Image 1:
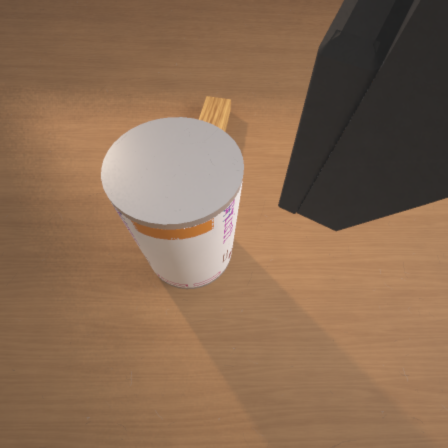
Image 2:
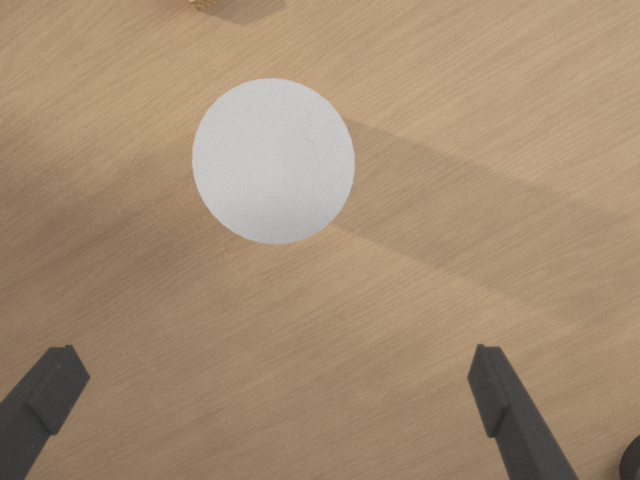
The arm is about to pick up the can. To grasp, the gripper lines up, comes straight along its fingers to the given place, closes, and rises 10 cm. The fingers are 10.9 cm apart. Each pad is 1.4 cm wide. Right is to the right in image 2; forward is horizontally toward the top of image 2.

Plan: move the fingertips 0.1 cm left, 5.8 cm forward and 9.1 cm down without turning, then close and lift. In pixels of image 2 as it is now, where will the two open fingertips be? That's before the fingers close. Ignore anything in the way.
[179, 145] and [410, 142]

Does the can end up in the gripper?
Yes.

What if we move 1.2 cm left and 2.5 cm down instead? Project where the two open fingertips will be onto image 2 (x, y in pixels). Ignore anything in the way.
[92, 319] and [408, 319]
